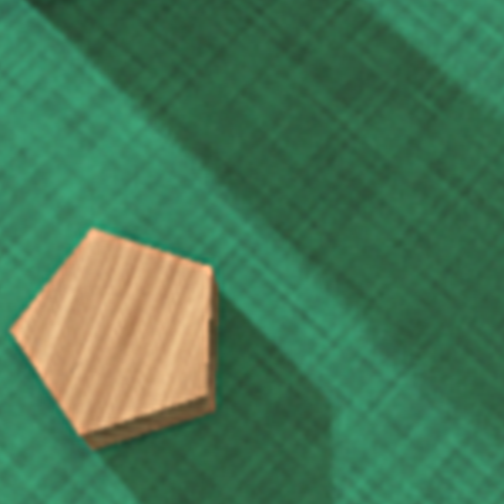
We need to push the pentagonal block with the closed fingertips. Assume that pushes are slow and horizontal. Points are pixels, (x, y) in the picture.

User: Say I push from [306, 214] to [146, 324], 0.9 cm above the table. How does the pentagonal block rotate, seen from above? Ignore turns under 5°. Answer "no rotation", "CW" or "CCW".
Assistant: no rotation
